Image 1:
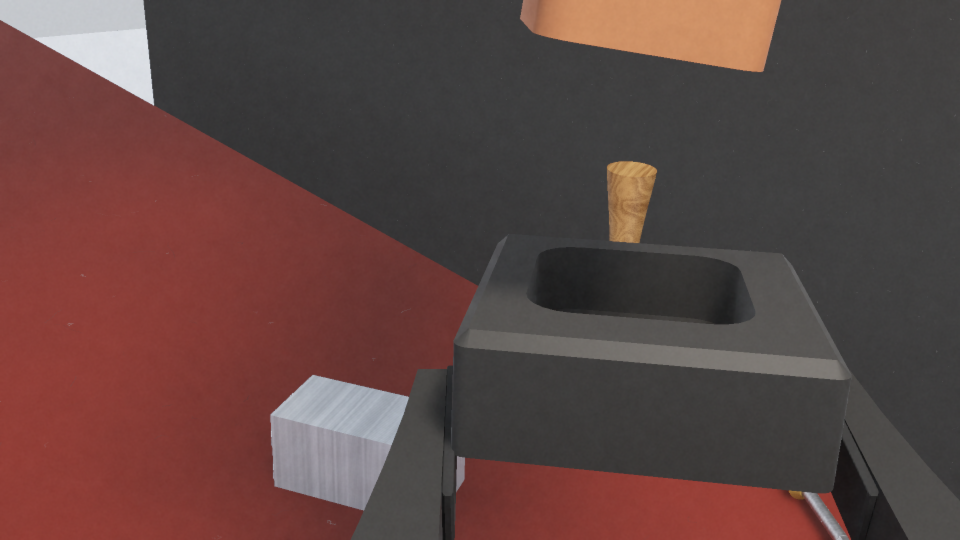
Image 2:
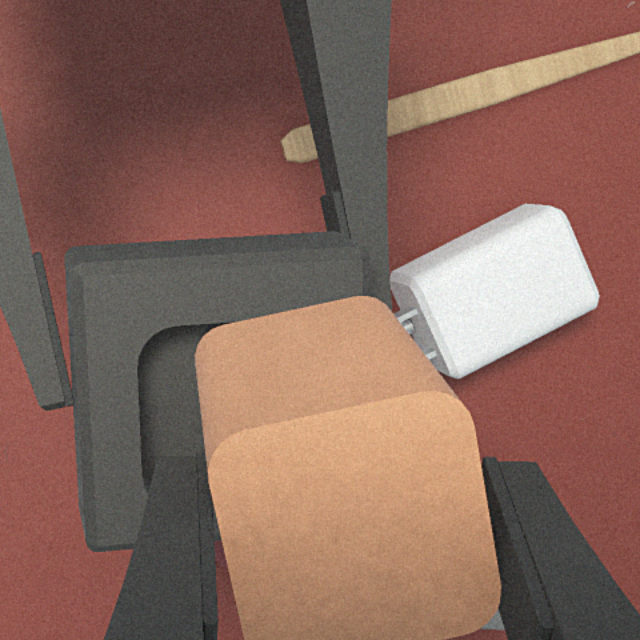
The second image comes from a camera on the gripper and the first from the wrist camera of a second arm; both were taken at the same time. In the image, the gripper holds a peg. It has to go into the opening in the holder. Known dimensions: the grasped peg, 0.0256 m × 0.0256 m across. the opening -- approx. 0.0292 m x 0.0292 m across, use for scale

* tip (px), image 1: [633, 42]
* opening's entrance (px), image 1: [638, 281]
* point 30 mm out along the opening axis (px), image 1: [658, 58]
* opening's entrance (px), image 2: [234, 415]
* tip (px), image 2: [308, 406]
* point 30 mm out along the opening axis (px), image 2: [278, 483]
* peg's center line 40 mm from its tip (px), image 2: [355, 529]
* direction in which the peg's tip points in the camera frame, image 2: [-0.04, -0.25, 0.97]
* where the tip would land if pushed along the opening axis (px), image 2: [255, 344]
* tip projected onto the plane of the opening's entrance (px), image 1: [612, 306]
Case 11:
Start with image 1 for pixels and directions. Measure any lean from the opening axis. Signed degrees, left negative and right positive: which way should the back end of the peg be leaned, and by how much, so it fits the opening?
-7°
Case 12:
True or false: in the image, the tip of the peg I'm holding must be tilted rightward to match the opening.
True
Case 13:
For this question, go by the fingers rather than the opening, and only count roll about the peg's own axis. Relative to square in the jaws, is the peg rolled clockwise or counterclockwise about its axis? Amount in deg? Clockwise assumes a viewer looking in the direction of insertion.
counterclockwise, 14°
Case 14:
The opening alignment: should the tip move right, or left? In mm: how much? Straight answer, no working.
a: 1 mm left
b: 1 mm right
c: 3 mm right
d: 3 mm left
c
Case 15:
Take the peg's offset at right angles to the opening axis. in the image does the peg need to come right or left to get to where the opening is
right
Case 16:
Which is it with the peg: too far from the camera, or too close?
Too close to the camera, 11 mm.
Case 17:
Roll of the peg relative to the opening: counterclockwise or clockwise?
counterclockwise
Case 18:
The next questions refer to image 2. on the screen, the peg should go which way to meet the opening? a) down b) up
a
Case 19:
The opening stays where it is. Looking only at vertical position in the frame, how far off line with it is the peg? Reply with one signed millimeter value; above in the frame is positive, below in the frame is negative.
+11 mm
